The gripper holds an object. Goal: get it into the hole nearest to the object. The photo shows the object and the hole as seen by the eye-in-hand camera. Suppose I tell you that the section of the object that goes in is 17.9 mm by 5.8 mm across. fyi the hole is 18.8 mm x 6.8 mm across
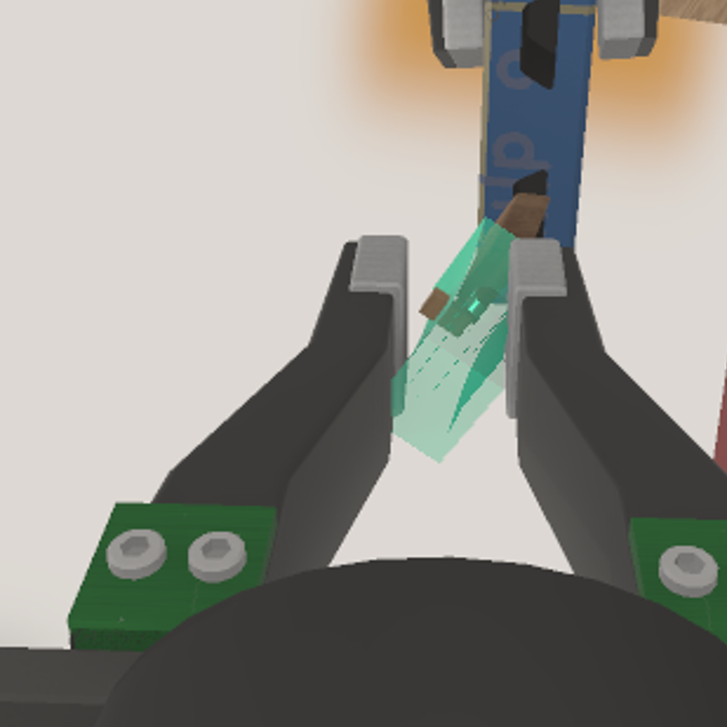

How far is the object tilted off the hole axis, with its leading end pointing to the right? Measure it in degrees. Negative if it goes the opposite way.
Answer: 7
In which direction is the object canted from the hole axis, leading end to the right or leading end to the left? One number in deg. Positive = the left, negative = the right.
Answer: -7
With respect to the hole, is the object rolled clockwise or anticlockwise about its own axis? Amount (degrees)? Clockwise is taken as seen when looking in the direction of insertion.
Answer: 30° clockwise
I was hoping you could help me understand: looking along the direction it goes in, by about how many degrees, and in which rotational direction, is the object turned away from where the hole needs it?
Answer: 30° clockwise
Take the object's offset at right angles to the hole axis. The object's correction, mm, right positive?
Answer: 2.4 mm
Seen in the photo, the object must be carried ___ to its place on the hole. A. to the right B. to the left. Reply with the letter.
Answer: A
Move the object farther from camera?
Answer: Yes
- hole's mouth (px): [528, 211]
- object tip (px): [514, 221]
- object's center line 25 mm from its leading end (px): [485, 285]
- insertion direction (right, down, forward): [0.15, -0.52, 0.84]
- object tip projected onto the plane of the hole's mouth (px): [518, 197]
